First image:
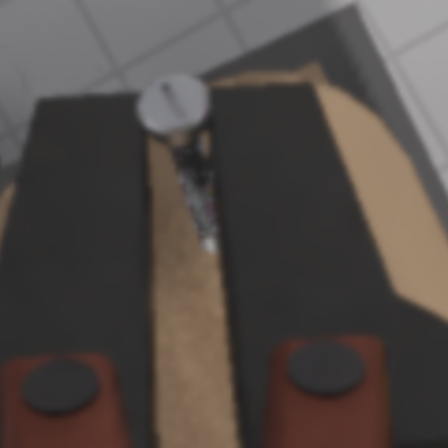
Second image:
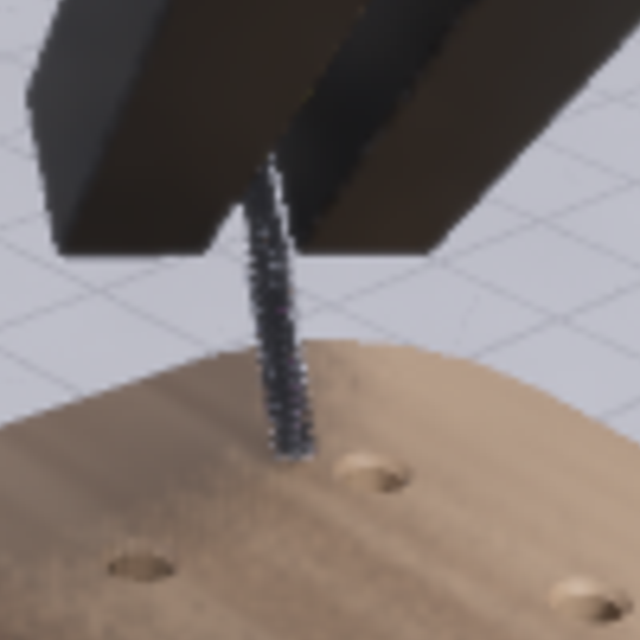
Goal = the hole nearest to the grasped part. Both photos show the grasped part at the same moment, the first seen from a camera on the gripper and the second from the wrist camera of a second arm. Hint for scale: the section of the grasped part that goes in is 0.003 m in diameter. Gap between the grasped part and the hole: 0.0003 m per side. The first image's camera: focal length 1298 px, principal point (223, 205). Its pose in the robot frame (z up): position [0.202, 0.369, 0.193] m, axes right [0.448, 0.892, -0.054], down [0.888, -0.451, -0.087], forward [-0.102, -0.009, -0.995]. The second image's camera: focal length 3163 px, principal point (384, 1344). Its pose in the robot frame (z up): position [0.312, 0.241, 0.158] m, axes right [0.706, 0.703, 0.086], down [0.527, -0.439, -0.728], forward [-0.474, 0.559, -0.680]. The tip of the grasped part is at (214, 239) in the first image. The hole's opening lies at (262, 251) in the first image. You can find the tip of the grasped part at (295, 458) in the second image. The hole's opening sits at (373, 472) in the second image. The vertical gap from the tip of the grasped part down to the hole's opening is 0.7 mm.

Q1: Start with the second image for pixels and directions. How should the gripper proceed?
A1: Tilt the grasped part's top 13° right and 21° towards the camera, pivoting on its leading end. Move the grasped part 4.7 mm right. Then slide it straight in.
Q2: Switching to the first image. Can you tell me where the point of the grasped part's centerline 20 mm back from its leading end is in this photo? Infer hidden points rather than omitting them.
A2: (180, 128)
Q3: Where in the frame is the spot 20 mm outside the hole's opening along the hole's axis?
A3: (256, 239)
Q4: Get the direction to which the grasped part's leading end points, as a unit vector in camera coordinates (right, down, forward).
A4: [0.14, 0.49, 0.86]
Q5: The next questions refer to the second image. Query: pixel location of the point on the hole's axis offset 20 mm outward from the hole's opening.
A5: (403, 141)
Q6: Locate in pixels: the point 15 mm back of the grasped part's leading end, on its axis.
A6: (258, 192)
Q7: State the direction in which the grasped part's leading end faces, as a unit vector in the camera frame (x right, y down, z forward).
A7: [0.13, 0.92, 0.37]
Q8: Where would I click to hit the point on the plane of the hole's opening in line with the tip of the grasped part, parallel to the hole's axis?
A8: (294, 468)
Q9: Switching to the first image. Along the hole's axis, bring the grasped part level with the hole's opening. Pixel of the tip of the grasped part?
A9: (215, 240)
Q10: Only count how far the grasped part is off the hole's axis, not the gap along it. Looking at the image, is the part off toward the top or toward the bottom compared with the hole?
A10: It's off toward the top of the image.
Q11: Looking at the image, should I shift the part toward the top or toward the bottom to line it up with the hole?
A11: Shift it toward the bottom of the image.
